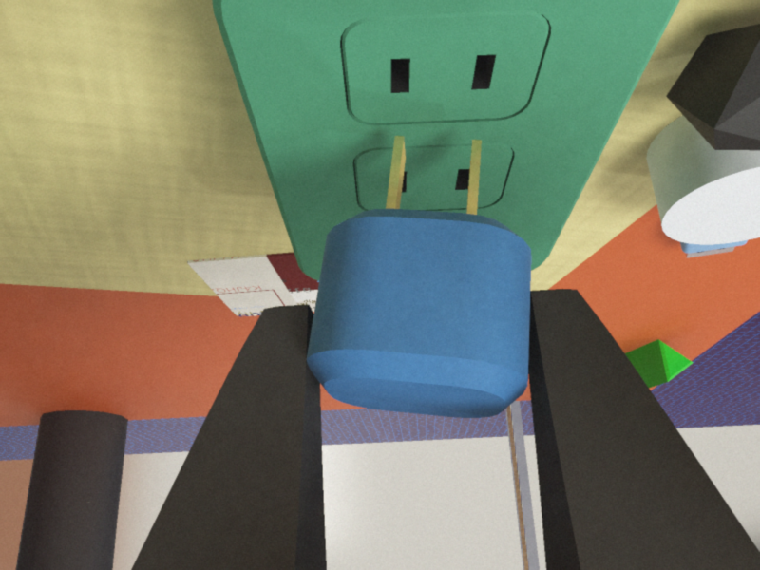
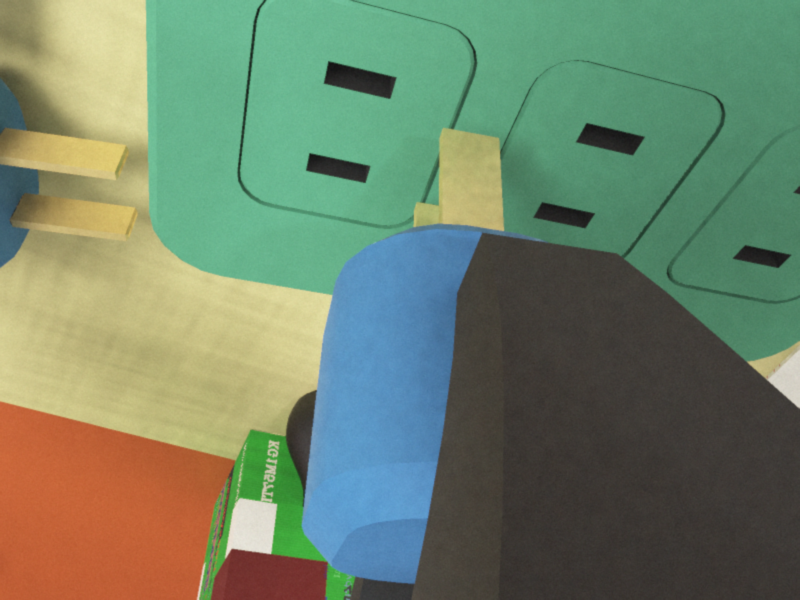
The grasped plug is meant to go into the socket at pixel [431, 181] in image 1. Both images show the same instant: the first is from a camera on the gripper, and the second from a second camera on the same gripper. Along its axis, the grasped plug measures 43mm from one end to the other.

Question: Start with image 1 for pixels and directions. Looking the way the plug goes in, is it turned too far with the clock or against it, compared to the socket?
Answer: Against it

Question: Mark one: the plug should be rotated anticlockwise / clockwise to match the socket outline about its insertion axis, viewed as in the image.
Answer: clockwise

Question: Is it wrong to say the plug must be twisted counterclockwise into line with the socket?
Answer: Yes

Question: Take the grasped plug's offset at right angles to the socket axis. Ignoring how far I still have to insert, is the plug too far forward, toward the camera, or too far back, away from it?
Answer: It's too far forward.

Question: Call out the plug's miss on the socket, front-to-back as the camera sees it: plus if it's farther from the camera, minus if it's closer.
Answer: -18 mm

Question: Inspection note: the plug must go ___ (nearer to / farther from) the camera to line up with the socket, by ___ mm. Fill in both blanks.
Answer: Farther from, 18 mm

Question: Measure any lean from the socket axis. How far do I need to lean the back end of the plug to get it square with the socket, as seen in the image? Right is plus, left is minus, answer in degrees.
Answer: 8.6°

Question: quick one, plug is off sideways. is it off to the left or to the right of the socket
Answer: to the right

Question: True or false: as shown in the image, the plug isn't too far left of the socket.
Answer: True
